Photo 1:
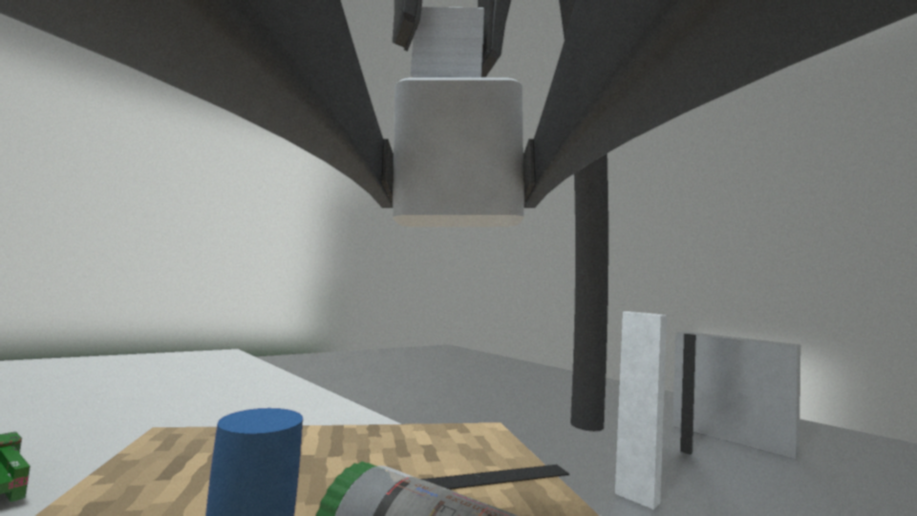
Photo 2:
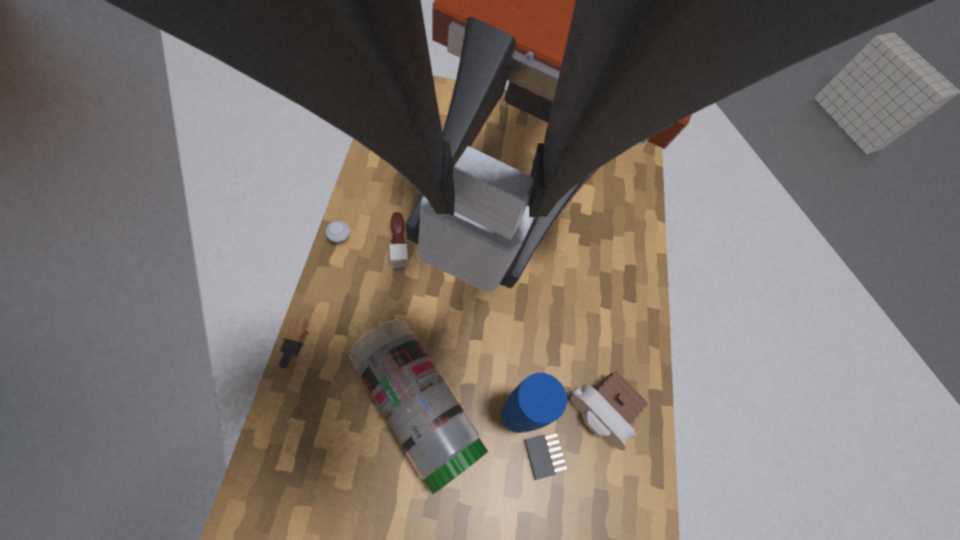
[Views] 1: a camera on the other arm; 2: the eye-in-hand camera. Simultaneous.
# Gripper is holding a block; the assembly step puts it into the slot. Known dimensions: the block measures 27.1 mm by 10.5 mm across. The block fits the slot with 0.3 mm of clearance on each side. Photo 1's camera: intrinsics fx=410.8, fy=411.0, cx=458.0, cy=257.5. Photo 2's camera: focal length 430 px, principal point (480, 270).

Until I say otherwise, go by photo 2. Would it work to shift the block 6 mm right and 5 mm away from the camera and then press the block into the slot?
Not yet. That move goes the wrong way. Tilt the block's tail end 3° right, pivoting on its leading end. Roll it 3° counterclockwise, as seen from its tail end. Shift the block 6 mm left and 5 mm away from the camera. Then guide it straight in.
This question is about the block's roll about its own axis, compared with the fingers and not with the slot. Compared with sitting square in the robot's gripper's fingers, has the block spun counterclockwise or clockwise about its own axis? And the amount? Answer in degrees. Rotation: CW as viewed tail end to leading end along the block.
Clockwise, 25°
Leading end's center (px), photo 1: (446, 84)
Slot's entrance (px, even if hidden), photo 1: (463, 96)
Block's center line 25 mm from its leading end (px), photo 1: (449, 25)
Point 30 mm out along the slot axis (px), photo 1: (463, 23)
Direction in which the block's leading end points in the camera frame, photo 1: [-0.06, 0.99, -0.12]
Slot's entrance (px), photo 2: (472, 210)
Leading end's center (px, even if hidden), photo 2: (486, 215)
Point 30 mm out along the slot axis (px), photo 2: (484, 167)
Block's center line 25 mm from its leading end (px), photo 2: (494, 179)
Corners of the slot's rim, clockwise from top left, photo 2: (448, 186), (506, 214), (496, 234), (437, 205)
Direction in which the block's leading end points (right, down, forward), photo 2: [-0.10, 0.39, 0.92]
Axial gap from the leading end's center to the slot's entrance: 7 mm
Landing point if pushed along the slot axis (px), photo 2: (483, 224)
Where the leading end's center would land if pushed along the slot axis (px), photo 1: (446, 101)
